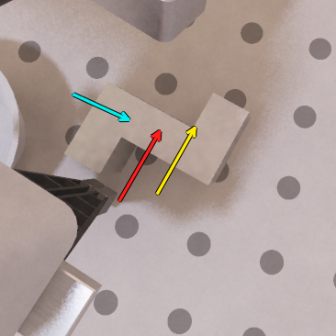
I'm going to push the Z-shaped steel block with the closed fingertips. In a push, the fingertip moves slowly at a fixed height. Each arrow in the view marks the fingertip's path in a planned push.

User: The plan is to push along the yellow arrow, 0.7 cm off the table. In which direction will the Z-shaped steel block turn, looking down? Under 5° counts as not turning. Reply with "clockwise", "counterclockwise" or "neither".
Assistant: counterclockwise
